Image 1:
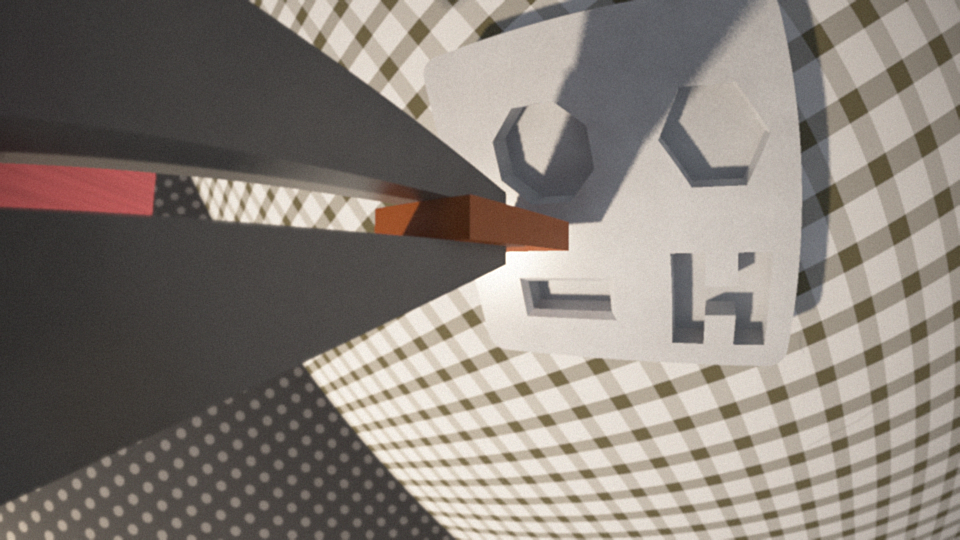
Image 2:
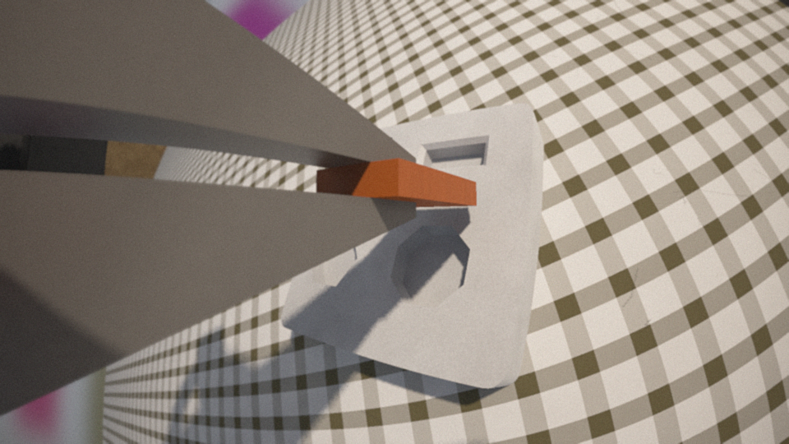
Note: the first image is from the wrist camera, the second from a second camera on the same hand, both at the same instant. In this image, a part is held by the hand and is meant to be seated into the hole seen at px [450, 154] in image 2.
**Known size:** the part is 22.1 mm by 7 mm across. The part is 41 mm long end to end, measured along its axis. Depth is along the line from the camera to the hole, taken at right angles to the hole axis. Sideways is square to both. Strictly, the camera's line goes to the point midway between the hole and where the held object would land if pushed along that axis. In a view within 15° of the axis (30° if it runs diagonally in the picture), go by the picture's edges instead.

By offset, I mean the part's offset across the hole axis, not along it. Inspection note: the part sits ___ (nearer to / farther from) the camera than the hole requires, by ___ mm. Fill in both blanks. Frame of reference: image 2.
Nearer to, 19.2 mm
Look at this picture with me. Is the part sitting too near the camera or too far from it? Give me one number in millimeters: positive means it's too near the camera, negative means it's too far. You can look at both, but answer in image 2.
+19.2 mm
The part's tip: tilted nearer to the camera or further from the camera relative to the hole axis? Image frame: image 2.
Further
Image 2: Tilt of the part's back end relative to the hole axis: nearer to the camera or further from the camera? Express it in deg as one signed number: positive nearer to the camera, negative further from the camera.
20
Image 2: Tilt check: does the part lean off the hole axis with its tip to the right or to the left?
Right
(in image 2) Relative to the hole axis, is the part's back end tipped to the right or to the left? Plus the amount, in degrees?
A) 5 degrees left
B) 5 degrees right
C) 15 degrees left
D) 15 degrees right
C
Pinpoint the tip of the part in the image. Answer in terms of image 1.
(528, 238)
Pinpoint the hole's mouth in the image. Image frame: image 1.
(567, 298)
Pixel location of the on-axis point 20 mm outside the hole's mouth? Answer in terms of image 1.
(541, 336)
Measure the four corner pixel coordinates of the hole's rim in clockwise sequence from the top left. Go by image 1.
(525, 283), (607, 283), (610, 314), (531, 311)
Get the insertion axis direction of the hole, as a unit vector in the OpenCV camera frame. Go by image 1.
[0.50, -0.41, 0.76]
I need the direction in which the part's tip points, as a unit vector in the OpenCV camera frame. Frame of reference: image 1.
[0.57, 0.00, 0.82]
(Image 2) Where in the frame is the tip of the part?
(442, 195)
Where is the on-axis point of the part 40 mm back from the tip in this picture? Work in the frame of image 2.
(355, 181)
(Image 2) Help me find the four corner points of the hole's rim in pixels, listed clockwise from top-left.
(424, 147), (484, 139), (481, 161), (419, 168)
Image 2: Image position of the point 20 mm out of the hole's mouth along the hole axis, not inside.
(424, 118)
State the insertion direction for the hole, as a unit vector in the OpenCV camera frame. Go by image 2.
[0.54, 0.41, 0.73]
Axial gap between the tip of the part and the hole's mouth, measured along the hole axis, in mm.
7.9 mm
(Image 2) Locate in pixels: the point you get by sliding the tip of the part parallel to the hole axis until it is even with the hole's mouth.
(452, 206)
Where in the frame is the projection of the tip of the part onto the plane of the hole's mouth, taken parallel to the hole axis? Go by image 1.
(539, 228)
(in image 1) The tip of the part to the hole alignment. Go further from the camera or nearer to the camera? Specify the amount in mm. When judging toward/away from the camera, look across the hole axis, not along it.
Further, 11.8 mm
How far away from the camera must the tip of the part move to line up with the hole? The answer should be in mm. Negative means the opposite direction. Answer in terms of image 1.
11.8
